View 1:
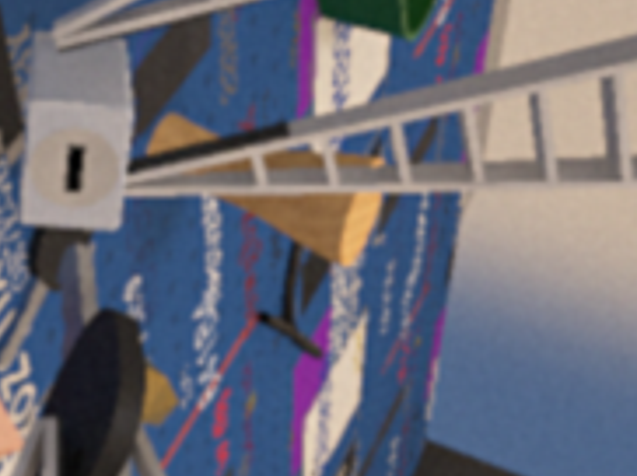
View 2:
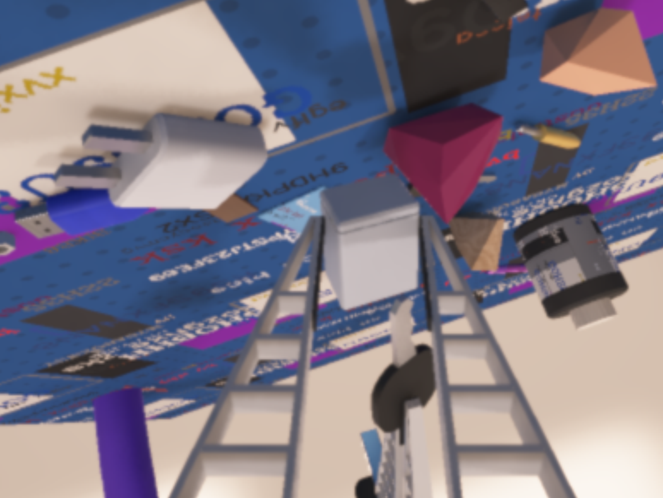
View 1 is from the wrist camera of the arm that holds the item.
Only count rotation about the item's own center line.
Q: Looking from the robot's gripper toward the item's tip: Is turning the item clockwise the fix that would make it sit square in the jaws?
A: No
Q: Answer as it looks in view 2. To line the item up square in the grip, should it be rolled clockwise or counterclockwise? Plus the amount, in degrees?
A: Clockwise, 25°
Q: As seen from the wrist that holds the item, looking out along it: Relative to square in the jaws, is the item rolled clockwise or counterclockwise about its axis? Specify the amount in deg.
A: Clockwise, 25°
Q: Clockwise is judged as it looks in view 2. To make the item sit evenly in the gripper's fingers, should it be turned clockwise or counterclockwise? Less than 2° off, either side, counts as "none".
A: Clockwise
